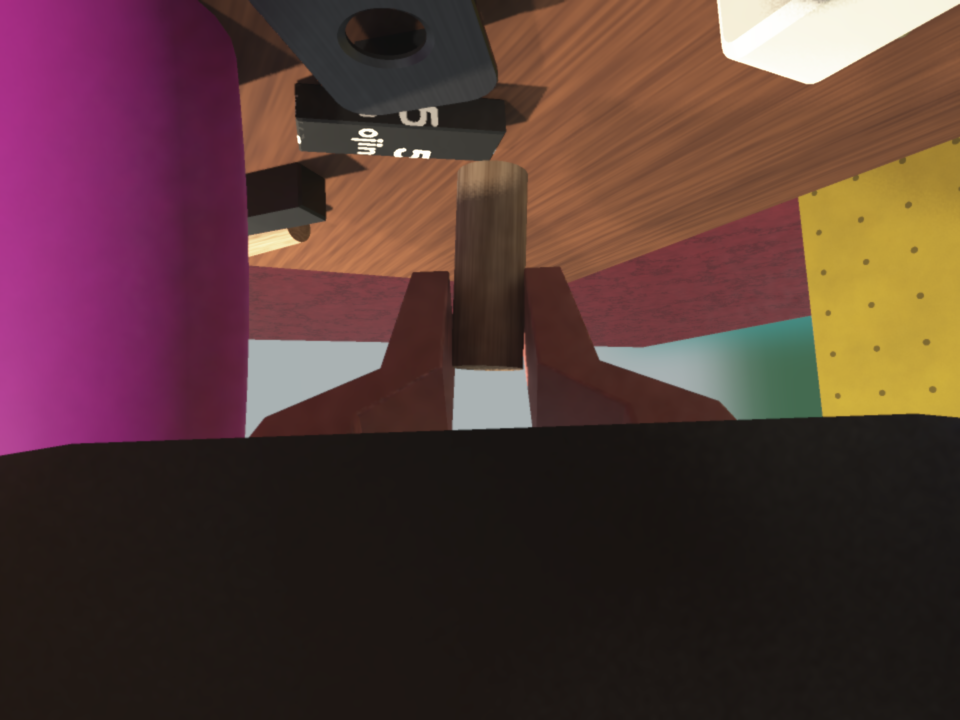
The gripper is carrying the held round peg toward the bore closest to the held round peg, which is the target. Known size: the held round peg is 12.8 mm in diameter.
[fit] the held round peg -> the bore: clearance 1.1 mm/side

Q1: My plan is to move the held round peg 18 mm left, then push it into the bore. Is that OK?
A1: No. Swing the held round peg's tail end 5° right, pivoting on its tip. Then make that move, and push it straight in.
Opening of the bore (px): (386, 40)
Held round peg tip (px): (492, 174)
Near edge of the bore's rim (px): (381, 13)
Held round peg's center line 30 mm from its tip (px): (488, 338)
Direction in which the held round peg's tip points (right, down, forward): [0.03, -1.00, 0.08]
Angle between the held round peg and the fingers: 50°
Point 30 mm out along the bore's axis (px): (392, 196)
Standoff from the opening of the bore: 27 mm
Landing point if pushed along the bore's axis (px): (484, 37)
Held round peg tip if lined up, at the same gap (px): (392, 179)
